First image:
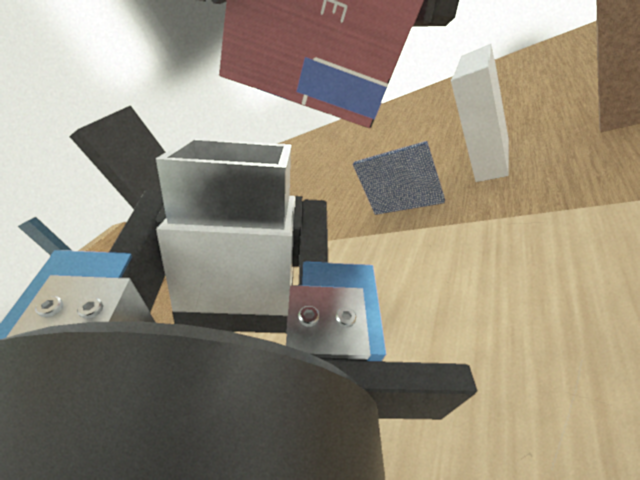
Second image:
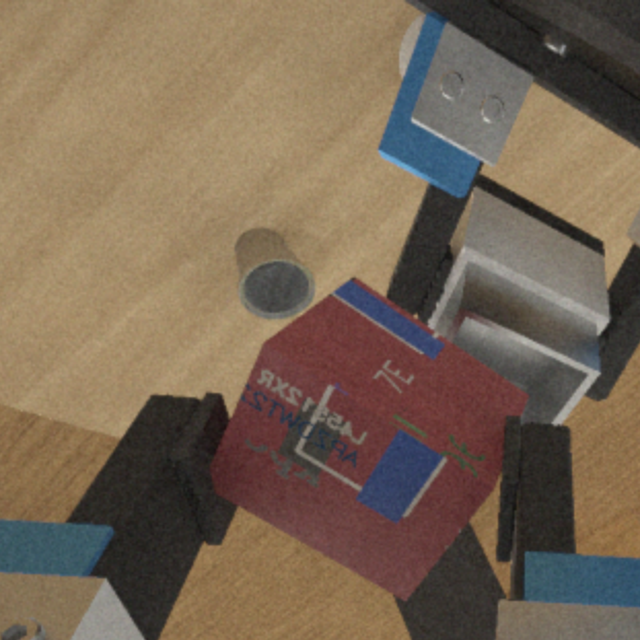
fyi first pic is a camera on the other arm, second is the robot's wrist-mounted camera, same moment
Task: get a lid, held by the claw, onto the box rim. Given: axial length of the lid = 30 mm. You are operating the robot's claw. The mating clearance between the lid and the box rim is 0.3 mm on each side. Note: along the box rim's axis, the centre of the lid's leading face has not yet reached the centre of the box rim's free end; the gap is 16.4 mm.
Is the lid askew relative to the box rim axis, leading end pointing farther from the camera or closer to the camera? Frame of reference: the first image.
Farther
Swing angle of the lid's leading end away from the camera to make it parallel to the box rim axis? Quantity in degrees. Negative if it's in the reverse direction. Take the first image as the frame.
-10
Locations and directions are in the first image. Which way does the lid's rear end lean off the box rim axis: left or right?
Right
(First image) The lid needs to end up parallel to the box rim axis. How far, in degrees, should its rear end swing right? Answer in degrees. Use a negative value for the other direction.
-12
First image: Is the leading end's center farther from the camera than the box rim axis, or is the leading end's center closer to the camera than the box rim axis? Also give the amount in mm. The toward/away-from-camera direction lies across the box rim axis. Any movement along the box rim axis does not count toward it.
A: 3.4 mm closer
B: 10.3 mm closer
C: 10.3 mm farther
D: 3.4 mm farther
A
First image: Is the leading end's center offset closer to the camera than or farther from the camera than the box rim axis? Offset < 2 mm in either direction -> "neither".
Closer
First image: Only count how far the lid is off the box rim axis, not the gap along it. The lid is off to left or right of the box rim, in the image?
Right
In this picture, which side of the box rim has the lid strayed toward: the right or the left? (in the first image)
It has strayed toward the right.
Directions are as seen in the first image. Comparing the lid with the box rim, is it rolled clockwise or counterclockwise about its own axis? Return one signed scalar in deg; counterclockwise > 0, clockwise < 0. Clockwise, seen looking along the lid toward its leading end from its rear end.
-4
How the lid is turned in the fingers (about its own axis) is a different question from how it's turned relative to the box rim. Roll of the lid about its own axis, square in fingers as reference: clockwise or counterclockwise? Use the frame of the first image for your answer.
Clockwise
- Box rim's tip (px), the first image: (232, 151)
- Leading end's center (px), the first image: (303, 90)
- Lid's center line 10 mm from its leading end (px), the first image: (315, 45)
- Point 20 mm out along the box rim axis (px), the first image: (227, 68)
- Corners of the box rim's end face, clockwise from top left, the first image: (156, 158), (189, 138), (290, 145), (285, 167)
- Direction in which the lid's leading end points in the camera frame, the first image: [-0.30, 0.76, 0.58]
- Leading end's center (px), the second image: (408, 395)
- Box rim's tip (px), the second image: (505, 383)
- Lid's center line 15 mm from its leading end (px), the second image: (379, 436)
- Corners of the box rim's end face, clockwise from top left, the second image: (460, 306), (600, 372), (543, 446), (414, 394)
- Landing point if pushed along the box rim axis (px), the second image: (421, 341)
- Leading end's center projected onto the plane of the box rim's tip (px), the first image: (300, 156)
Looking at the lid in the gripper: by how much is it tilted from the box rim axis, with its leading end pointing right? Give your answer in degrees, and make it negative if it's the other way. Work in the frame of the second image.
10
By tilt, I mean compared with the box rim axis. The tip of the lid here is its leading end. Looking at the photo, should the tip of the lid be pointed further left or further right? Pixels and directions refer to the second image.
It should be pointed further left.
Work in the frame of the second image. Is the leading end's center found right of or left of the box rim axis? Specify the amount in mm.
17.6 mm left
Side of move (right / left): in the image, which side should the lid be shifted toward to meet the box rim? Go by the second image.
Right
